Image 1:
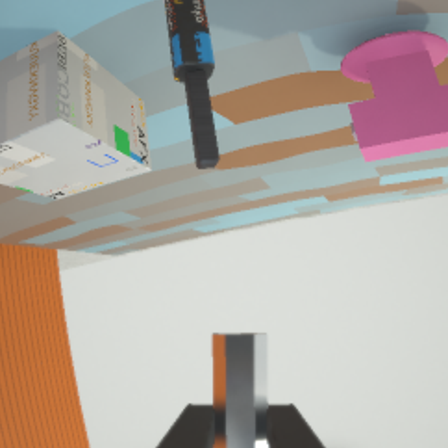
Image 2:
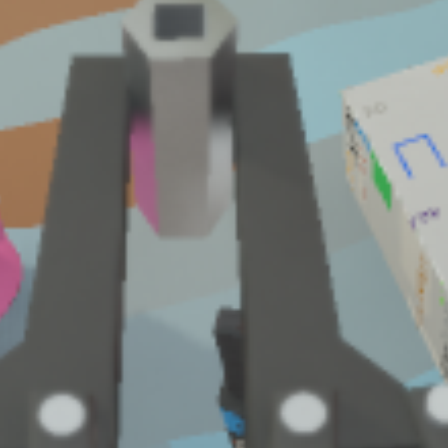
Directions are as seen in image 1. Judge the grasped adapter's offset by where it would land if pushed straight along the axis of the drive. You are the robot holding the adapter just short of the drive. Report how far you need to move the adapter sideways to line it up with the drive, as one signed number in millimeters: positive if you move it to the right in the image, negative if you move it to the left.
-1.6 mm
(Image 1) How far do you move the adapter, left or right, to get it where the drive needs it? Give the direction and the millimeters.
1.6 mm left
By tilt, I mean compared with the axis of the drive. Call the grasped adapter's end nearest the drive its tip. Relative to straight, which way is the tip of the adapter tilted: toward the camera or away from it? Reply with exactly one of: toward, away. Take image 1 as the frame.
away
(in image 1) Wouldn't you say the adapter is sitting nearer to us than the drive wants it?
Yes
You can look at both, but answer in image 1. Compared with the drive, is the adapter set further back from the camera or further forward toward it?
Further forward
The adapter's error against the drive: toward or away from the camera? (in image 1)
Toward
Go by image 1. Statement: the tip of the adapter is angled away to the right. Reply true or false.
true
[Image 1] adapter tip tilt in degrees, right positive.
8
